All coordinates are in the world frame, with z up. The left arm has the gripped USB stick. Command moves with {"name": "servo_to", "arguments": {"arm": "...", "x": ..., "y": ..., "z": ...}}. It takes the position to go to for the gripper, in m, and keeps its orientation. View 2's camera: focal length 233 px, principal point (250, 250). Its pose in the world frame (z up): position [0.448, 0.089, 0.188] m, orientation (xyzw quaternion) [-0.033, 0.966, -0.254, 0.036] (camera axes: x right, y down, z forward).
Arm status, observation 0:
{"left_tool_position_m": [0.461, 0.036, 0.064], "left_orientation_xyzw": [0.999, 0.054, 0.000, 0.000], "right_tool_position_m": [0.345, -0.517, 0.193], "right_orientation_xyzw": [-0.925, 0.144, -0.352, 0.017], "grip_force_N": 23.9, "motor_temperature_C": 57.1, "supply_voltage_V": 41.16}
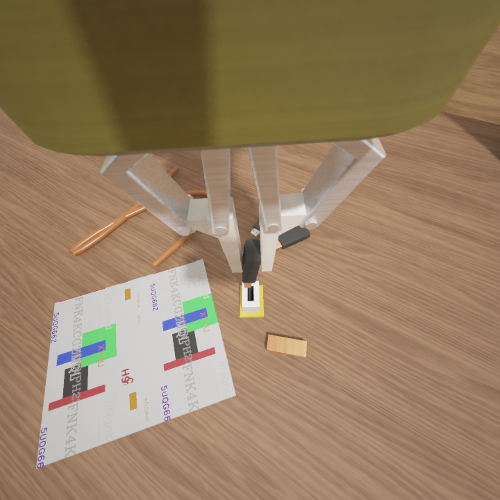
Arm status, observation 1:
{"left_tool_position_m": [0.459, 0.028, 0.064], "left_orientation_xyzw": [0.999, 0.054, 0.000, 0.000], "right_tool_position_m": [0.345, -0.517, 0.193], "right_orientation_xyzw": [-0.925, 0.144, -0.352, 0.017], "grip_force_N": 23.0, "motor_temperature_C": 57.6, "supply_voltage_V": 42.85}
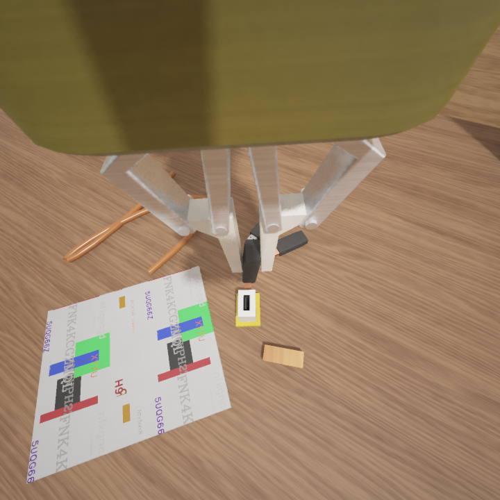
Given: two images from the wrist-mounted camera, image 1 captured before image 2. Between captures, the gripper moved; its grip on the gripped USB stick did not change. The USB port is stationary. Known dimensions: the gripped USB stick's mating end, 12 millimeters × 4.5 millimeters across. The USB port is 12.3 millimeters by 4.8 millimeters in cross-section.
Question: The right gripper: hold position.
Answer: {"name": "servo_to", "arguments": {"arm": "right", "x": 0.345, "y": -0.517, "z": 0.193}}
